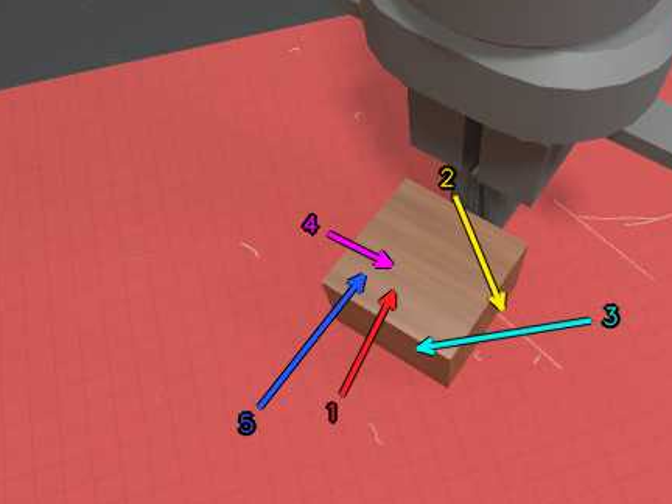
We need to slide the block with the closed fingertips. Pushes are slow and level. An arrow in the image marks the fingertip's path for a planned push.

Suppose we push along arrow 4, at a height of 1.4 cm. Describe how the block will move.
It slides along with almost no turn.

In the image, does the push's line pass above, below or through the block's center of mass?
Through it
